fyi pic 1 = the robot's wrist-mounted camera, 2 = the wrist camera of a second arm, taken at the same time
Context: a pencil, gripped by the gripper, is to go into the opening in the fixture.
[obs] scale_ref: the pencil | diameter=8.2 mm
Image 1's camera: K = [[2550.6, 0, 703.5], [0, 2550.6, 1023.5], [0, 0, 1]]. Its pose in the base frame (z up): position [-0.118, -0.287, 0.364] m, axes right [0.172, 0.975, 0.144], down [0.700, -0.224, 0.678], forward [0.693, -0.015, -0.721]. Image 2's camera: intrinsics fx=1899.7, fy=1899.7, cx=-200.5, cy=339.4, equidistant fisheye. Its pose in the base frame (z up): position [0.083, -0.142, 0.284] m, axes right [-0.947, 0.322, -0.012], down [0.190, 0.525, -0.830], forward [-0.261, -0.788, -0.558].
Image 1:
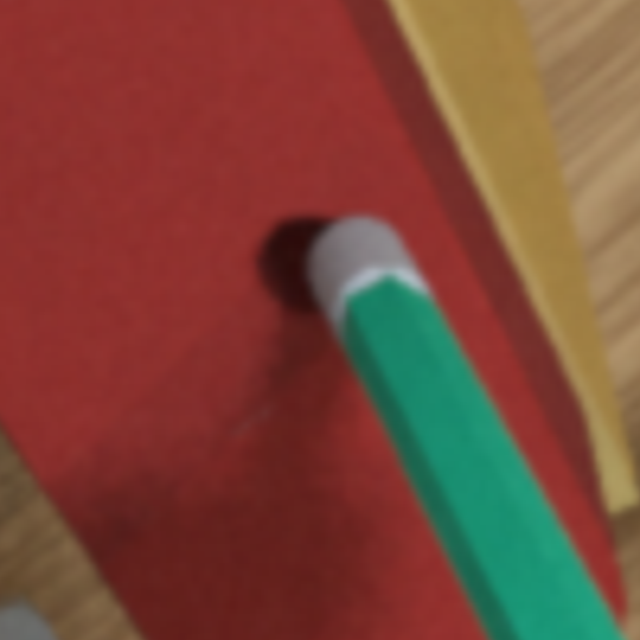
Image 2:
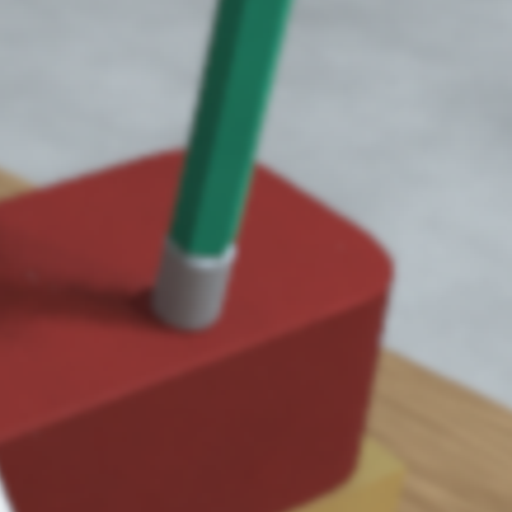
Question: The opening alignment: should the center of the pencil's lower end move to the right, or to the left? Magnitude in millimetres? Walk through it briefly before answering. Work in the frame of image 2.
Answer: Leading end at (183, 311), opening at (165, 299)
Gap along the axis ≈ 0.7 mm
Pushed straight in, it lands at (183, 316)
Its miss has a component of 19.6 px to the right
Scale that way ≈ 8.25 px/mm
Offset = 19.6 / 8.25 = 2.4 mm
=> Left, 2.4 mm

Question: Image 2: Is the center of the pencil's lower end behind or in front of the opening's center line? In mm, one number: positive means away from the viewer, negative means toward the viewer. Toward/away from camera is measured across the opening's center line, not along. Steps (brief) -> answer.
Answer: Image 2: leading end at (183, 311), opening at (165, 299)
Image 1: leading end at (355, 260), opening at (308, 270)
Let g be the gap along the axis, d the offset away from image 2's camera, and s the offset to the right in image 2
s ≈ 2.4 mm
In image 2 it looks -1.2 mm out along the axis: 0.85 g + 0.53 d = -1.2
In image 1 it looks 3.9 mm across the axis (right is positive): -0.94 d + 0.33 s = 3.9
Solving: g = 0.6 mm, d = -3.3 mm
=> -3.3

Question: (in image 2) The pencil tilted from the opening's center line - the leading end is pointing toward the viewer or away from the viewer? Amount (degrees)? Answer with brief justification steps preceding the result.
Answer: If it were straight, the pencil would be seen about 58° from end-on
It's seen about 49° from end-on
Its back end leans 58 - 49 = 9° toward the viewer, so its leading end points away from the viewer
=> Away, 9°

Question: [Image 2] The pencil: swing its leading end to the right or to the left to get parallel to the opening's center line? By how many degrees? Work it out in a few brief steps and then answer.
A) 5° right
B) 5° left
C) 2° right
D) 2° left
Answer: Leading end at (183, 311)
30 mm back along its center line: (230, 110)
If it were straight, that would be at (208, 85)
The difference has a component of 24.3 px to the right
At about 8.99 px/mm, that's 24.3 / 8.99 = 2.7 mm
Its back end leans asin(2.7 / 30) = 5° that way, so its leading end points to the left
=> A
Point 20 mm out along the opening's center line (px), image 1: (317, 388)
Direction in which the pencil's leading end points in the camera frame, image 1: [-0.32, -0.63, 0.71]
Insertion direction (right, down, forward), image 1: [-0.14, -0.68, 0.72]
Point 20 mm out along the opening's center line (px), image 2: (180, 154)
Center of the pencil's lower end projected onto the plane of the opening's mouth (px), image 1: (354, 256)

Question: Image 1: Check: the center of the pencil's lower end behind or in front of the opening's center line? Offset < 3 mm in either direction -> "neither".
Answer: neither

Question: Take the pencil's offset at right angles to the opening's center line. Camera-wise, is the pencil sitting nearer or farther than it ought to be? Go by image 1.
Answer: nearer

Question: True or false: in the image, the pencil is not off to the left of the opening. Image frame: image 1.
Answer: True

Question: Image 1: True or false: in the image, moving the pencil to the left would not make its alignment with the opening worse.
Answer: True
